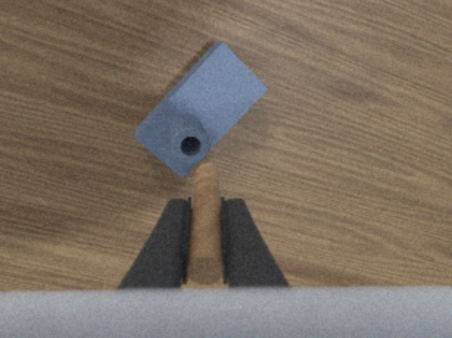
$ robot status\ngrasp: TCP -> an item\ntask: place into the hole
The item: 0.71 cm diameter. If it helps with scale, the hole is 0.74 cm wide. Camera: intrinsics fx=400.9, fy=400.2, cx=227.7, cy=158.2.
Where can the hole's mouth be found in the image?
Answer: [190, 146]

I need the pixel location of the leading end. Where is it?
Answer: [207, 173]

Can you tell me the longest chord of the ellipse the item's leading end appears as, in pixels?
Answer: 23

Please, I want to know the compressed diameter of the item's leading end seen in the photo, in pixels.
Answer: 21

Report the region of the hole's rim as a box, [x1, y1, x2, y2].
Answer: [180, 136, 201, 156]

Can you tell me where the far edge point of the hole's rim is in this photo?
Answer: [193, 155]

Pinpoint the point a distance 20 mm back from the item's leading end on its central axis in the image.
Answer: [206, 206]

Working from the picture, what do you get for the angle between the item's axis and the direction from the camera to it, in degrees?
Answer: 25

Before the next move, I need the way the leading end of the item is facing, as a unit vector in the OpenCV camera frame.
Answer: [-0.04, -0.38, 0.92]

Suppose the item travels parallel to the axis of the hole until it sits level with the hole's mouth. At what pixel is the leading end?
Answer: [199, 150]

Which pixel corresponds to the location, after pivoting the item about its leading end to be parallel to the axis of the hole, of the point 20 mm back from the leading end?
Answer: [216, 199]

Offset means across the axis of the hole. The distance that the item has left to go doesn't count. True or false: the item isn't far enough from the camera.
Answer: False

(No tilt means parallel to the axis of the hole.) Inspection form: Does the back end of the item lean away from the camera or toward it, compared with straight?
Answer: The back end leans 3° away from the camera.

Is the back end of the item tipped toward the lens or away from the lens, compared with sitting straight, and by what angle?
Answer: Away from the lens, 3°

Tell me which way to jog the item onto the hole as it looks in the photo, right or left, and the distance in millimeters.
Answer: Left, 2.5 millimeters

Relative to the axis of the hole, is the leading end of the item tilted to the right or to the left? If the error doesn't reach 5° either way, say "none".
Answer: Right

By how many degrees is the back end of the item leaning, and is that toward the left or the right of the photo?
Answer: 8°, toward the left.
